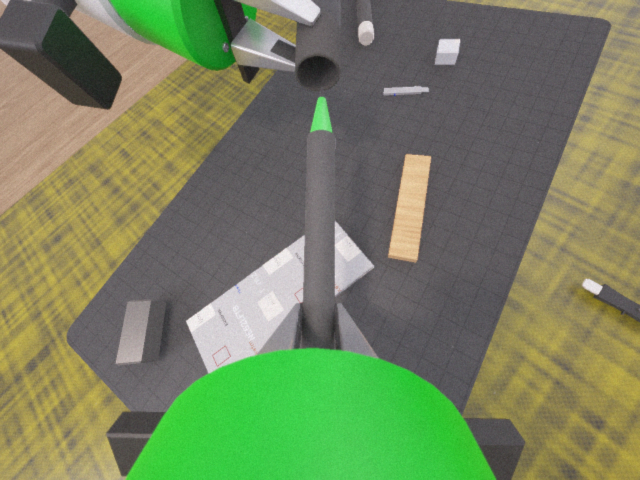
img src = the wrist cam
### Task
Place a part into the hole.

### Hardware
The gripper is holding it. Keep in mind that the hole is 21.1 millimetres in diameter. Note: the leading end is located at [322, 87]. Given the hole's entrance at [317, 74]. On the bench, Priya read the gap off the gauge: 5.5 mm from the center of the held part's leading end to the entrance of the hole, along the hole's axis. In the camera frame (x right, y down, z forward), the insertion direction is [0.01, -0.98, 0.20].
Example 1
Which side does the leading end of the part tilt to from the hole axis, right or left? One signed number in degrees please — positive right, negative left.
0
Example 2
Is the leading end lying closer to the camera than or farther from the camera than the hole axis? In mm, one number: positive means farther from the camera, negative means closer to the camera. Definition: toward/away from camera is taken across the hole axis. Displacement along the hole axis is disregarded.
2.6
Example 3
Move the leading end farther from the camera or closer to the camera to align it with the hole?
closer
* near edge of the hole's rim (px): [317, 56]
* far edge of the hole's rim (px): [317, 90]
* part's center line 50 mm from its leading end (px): [320, 177]
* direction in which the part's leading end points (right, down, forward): [0.01, -0.98, 0.20]
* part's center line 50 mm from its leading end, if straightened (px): [320, 177]
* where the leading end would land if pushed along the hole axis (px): [322, 78]
